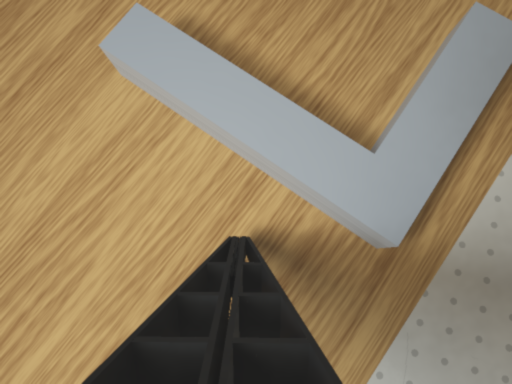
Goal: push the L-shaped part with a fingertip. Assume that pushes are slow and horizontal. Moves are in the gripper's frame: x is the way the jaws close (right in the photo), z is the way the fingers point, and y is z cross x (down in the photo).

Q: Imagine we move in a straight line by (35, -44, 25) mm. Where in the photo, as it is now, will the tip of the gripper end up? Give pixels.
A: (311, 141)

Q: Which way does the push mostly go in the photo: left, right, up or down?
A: up

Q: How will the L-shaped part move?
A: It slides along with almost no turn.

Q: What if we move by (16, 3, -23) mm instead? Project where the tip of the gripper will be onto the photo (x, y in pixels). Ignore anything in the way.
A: (275, 277)

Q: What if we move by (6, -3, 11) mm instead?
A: (253, 229)
